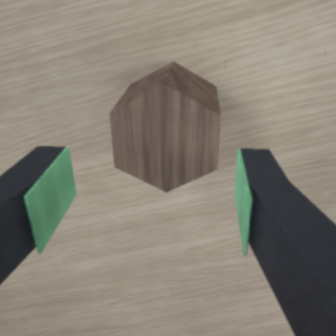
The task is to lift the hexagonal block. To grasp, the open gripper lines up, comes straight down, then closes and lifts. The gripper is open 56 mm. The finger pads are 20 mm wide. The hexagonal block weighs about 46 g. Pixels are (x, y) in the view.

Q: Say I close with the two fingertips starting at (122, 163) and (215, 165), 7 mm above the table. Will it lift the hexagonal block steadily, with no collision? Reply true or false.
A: false
